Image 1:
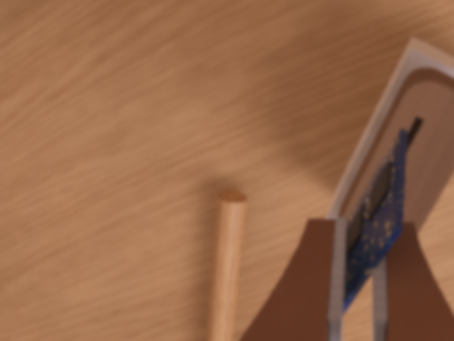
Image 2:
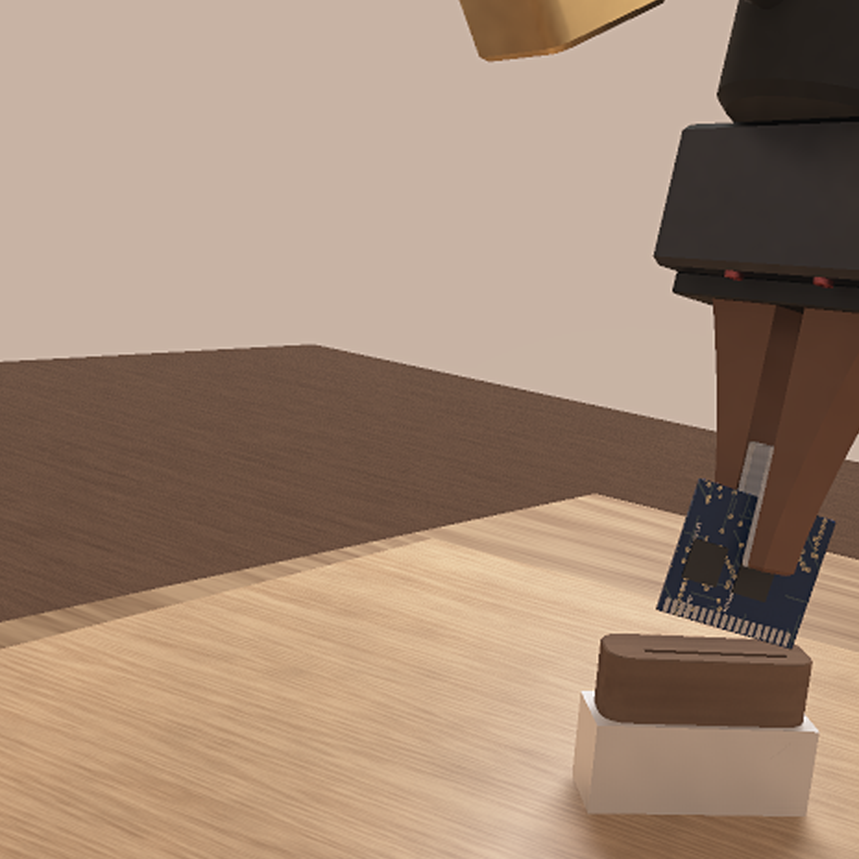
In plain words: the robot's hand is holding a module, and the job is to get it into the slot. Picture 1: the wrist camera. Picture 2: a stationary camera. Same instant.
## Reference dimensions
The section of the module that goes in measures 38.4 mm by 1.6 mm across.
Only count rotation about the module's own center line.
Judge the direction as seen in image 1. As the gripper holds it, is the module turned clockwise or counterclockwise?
Clockwise
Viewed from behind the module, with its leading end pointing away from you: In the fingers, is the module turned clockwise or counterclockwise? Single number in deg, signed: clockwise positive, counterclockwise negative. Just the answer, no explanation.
+23
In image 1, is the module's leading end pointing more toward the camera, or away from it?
Away
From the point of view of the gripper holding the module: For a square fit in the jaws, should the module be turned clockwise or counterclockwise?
Counterclockwise
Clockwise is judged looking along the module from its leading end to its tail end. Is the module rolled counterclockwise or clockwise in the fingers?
Counterclockwise
